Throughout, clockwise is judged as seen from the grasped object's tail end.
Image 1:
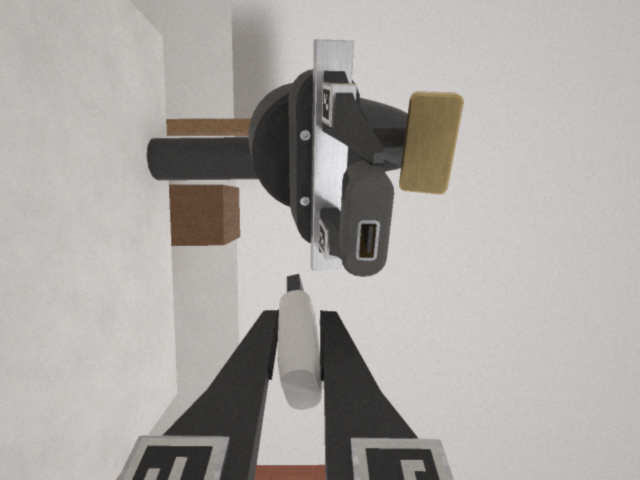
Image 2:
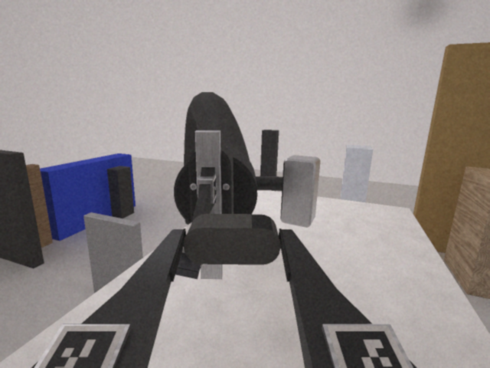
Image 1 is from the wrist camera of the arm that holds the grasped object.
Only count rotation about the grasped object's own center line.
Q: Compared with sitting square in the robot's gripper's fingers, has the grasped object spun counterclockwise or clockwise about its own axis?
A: counterclockwise

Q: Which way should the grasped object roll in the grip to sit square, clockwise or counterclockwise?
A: clockwise
